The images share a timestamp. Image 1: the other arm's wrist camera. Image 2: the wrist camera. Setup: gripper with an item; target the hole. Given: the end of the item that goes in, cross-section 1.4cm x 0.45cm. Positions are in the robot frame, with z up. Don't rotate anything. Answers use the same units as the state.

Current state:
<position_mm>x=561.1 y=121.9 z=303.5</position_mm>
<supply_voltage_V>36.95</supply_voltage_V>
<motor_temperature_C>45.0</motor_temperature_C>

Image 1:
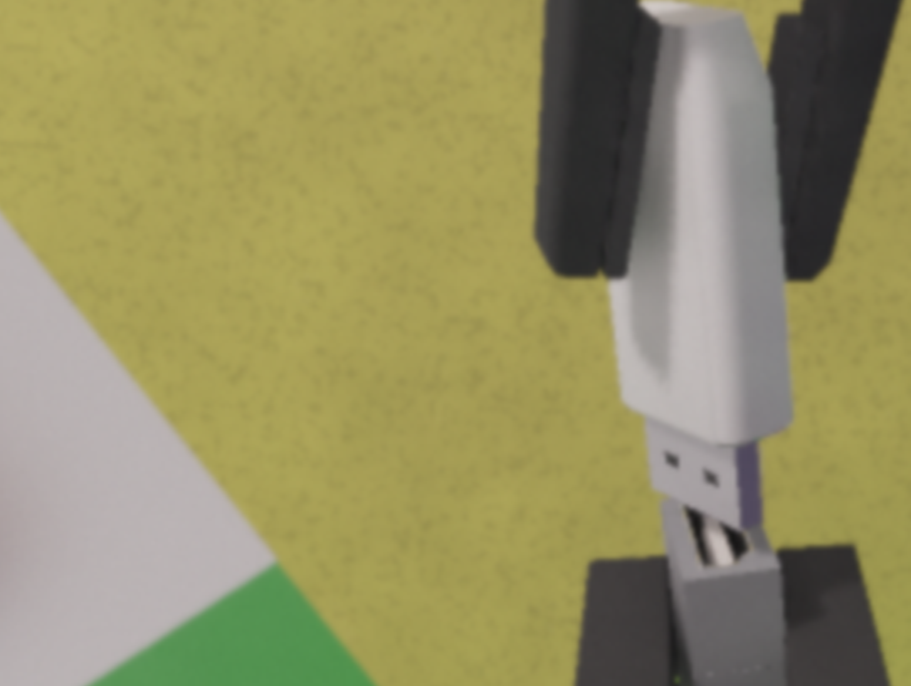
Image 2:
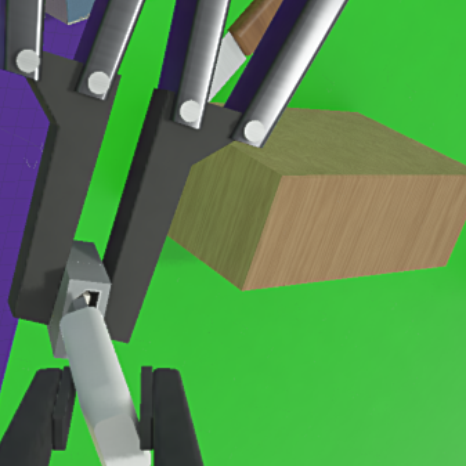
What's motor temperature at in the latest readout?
45.0 C
